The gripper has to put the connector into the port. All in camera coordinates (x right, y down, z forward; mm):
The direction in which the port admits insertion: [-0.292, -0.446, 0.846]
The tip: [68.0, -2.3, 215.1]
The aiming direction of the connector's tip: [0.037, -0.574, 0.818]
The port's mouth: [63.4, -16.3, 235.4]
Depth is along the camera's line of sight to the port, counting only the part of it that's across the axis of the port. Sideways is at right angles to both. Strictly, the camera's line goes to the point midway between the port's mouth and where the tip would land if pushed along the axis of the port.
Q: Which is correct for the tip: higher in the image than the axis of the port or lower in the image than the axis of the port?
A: lower
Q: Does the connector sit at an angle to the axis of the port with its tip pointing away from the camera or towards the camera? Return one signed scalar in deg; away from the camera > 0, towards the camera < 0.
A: 11
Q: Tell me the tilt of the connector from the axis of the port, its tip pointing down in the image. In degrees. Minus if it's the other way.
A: -17
